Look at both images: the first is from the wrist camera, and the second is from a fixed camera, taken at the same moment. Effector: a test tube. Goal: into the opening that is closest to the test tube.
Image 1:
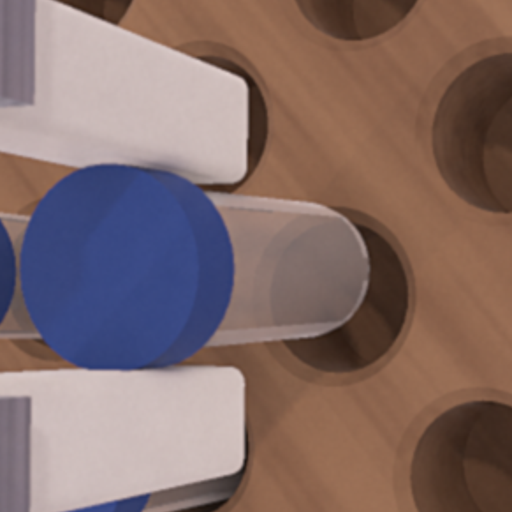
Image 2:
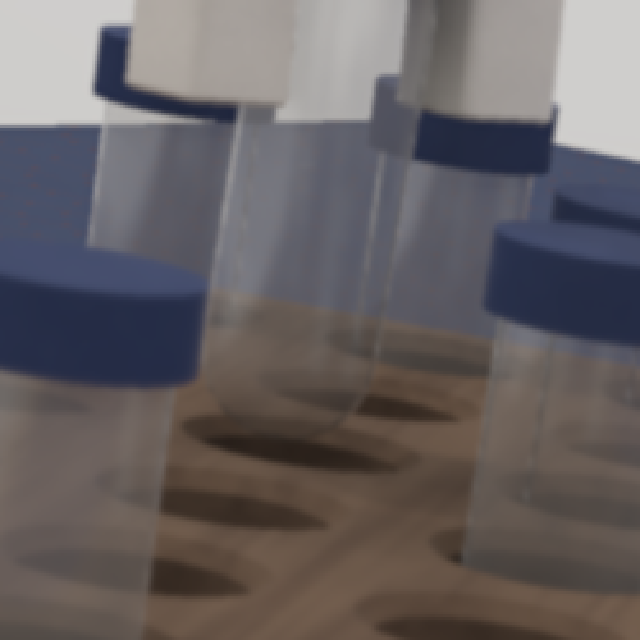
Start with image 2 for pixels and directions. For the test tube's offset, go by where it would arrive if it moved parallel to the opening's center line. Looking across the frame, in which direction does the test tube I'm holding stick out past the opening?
To the left.
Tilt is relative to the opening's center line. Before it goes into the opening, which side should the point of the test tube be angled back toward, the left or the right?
It should be angled back toward the right.
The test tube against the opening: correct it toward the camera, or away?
away
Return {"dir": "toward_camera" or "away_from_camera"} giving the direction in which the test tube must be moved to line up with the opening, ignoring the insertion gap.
{"dir": "away_from_camera"}
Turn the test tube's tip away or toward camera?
away
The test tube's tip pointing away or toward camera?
toward
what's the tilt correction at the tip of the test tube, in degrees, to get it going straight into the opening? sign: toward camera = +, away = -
-2°
